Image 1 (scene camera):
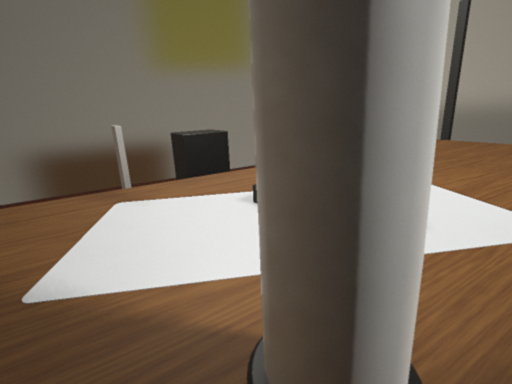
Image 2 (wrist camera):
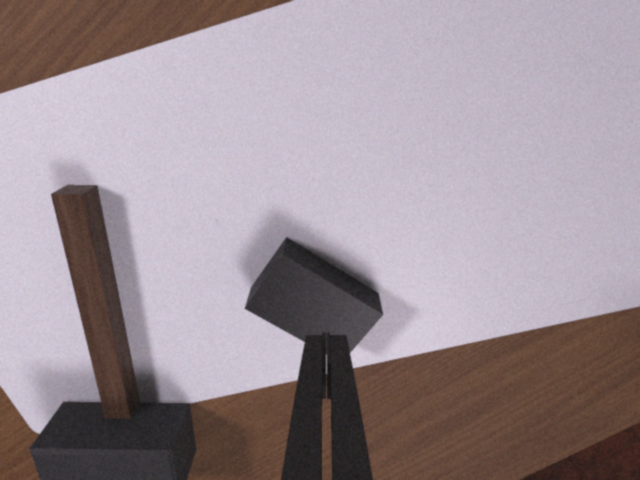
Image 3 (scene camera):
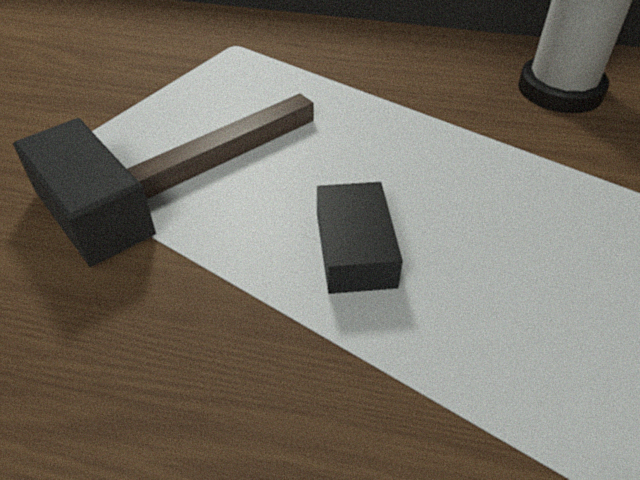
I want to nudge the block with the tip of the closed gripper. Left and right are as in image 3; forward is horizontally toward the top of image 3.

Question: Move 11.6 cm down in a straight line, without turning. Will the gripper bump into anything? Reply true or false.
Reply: false
